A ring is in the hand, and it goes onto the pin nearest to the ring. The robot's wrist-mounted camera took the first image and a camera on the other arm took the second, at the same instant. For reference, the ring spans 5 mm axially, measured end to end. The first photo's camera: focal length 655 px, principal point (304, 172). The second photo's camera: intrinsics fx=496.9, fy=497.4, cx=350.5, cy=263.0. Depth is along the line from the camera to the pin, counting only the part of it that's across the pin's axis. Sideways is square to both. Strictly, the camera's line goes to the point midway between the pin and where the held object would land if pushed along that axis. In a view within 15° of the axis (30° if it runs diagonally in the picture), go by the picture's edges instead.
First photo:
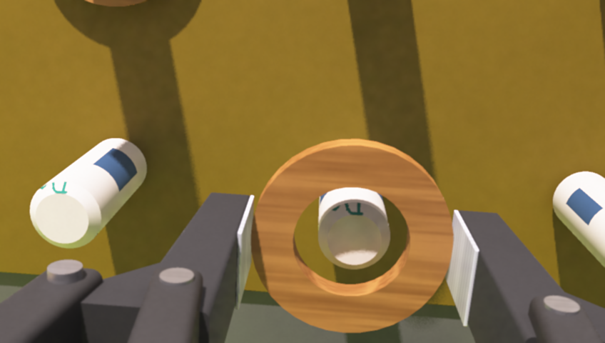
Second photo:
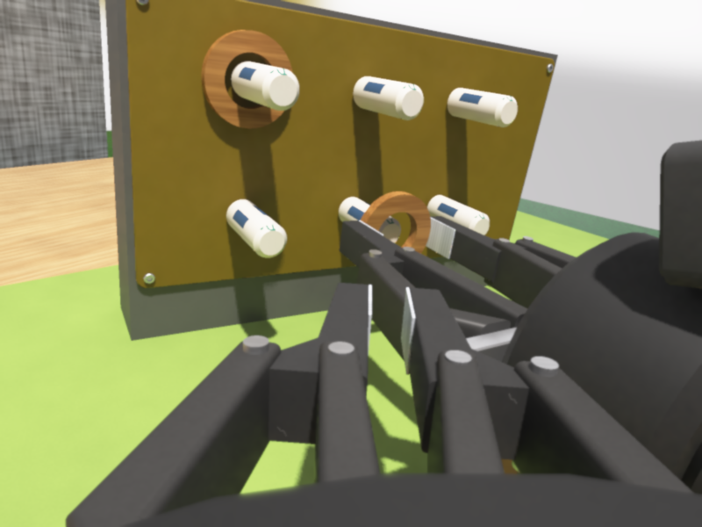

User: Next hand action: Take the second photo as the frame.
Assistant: It's lined up and straight, so slide it straight on.

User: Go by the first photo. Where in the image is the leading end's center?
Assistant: (350, 233)

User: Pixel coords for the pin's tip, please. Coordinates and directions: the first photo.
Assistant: (354, 240)

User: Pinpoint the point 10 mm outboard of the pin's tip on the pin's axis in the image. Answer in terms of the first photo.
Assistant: (356, 260)

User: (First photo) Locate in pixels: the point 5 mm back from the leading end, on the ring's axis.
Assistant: (351, 243)

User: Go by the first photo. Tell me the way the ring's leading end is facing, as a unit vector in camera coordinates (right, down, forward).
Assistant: [0.04, -0.30, 0.95]

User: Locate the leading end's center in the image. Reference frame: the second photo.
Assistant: (391, 231)

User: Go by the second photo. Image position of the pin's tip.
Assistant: (390, 234)

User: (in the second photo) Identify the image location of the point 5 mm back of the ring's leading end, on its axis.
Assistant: (397, 235)

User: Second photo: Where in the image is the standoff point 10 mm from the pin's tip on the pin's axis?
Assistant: (402, 241)

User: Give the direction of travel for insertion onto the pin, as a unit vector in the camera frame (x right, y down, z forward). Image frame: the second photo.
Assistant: [-0.50, -0.38, 0.78]

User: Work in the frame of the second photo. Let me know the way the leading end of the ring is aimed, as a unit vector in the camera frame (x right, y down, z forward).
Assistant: [-0.50, -0.39, 0.77]

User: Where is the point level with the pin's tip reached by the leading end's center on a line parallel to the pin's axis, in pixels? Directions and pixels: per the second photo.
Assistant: (389, 230)

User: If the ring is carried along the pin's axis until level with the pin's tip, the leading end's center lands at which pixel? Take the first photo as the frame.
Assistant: (350, 230)

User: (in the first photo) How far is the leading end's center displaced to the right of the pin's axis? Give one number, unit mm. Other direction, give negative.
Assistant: -0.7
